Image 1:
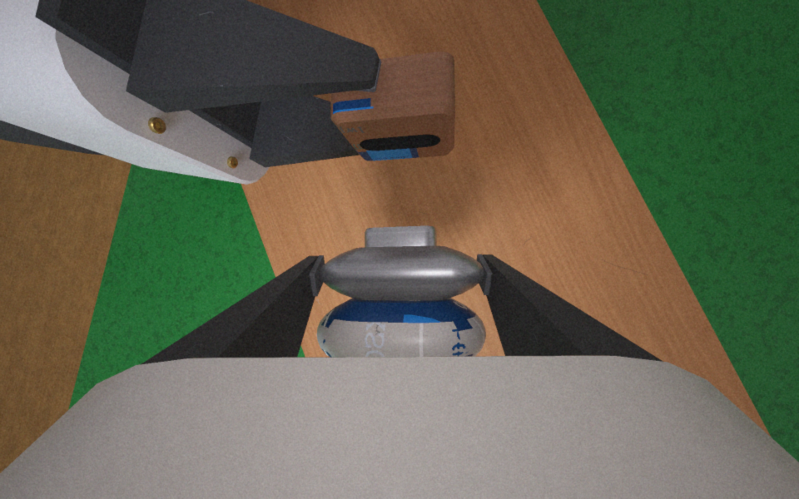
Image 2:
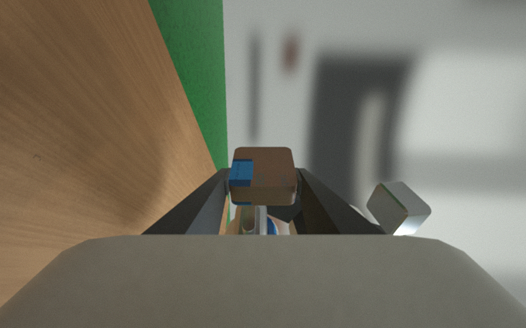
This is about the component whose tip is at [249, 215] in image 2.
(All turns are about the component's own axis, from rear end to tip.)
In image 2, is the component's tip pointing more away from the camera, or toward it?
Toward

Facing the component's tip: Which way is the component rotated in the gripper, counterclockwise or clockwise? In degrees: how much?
9° clockwise
